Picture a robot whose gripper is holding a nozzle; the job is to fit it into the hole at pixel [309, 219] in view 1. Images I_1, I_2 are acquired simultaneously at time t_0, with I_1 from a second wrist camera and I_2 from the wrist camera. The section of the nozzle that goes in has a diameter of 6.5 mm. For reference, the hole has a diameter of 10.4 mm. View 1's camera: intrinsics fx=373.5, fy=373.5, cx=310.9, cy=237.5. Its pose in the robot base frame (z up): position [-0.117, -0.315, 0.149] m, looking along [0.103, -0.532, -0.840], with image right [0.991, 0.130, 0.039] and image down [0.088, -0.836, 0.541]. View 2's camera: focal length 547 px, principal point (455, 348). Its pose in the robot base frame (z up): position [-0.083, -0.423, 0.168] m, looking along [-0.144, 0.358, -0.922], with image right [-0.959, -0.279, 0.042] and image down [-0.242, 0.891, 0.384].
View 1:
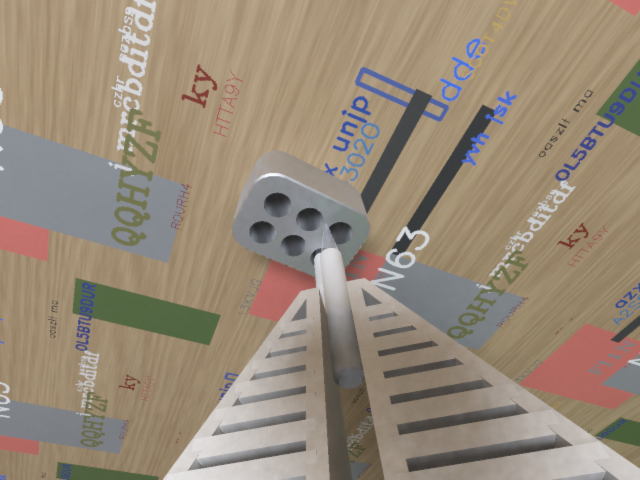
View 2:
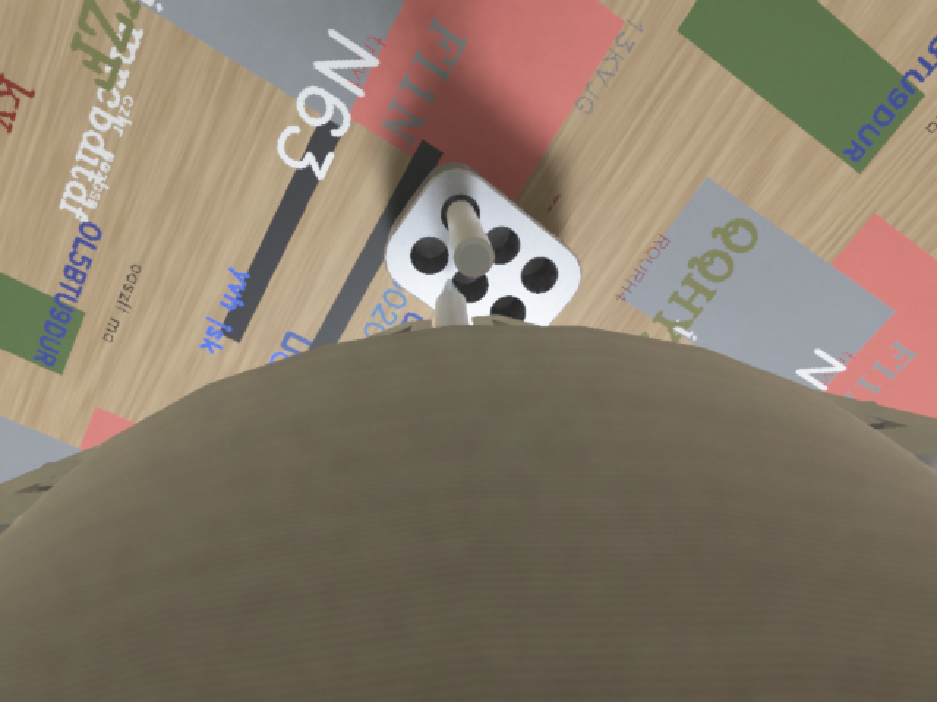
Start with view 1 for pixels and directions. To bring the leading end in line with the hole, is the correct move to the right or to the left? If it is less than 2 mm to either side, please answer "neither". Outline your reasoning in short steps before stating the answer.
Leading end at (325, 224), hole at (309, 219)
Gap along the axis ≈ 2.2 mm
Pushed straight in, it lands at (325, 221)
Its miss has a component of 15.2 px to the right
Scale that way ≈ 2.6 px/mm
Offset = 15.2 / 2.6 = 5.8 mm
So: left

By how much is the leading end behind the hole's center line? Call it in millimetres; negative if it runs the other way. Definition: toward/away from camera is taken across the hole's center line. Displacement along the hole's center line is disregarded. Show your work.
View 1: leading end at (325, 224), hole at (309, 219)
View 2: leading end at (448, 280), hole at (469, 285)
Let g be the gap along the axis, d the offset away from view 1's camera, and s the offset to the right in view 1
s ≈ 5.9 mm
In view 1 it looks 2.3 mm out along the axis: 0.5 g + 0.87 d - 0.04 s = 2.3
In view 2 it looks -2.5 mm out along the axis: 0.28 g - 0.92 d - 0.27 s = -2.5
Solving: g = 2.2 mm, d = 1.7 mm
So: +1.7

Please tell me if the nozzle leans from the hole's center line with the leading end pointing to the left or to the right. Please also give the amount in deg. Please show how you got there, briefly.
Leading end at (325, 224)
50 mm back along its center line: (340, 319)
If it were straight, that would be at (338, 319)
The difference has a component of 1.9 px to the right
At about 3.72 px/mm, that's 1.9 / 3.72 = 0.5 mm
Its rear end leans asin(0.5 / 50) = 1° that way, so its leading end points to the left
So: 1° left
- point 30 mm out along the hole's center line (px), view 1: (312, 267)
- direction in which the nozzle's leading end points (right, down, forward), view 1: [-0.05, -0.54, 0.84]
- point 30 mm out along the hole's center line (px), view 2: (478, 322)
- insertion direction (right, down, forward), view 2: [-0.04, -0.38, 0.92]
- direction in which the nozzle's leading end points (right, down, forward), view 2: [-0.03, -0.38, 0.92]
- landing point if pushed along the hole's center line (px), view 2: (448, 278)

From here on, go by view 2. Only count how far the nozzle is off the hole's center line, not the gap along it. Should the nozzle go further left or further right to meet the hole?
right
